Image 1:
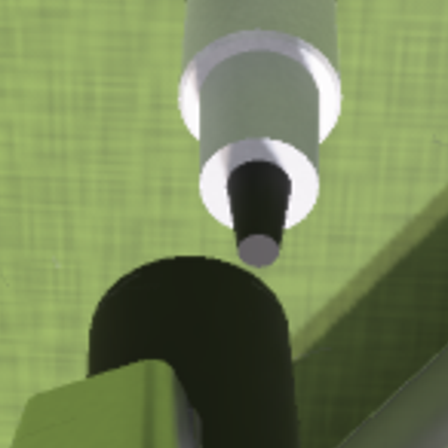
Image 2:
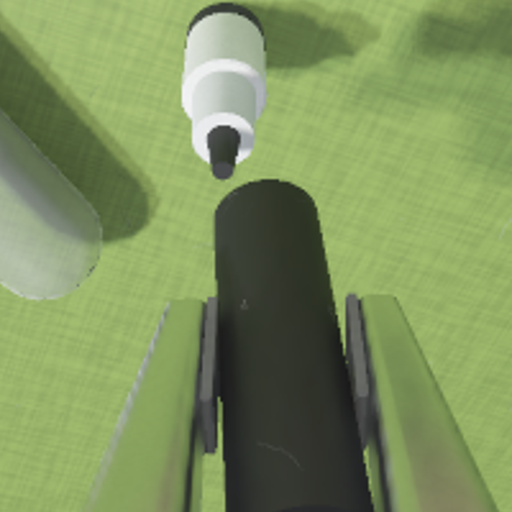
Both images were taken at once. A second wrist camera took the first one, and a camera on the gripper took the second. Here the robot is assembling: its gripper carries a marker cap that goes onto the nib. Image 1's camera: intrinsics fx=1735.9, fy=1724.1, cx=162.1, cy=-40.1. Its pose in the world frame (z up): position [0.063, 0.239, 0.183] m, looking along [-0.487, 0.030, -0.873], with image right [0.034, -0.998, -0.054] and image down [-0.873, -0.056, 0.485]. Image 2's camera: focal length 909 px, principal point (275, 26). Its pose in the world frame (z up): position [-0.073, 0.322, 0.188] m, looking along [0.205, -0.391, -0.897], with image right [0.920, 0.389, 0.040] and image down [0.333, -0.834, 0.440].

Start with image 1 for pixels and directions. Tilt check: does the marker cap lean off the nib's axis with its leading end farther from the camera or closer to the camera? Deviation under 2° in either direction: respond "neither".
Farther
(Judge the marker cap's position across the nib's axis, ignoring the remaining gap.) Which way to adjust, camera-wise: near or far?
Far.
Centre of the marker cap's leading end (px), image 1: (189, 336)
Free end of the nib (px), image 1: (258, 251)
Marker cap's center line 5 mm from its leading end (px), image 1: (190, 374)
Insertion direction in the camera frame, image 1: [0.05, -0.49, 0.87]
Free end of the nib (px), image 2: (222, 171)
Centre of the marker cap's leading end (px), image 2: (265, 218)
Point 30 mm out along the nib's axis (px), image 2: (220, 288)
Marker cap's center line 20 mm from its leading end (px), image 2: (277, 316)
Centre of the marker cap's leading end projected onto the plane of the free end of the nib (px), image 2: (262, 153)
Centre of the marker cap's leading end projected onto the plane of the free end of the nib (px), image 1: (197, 203)
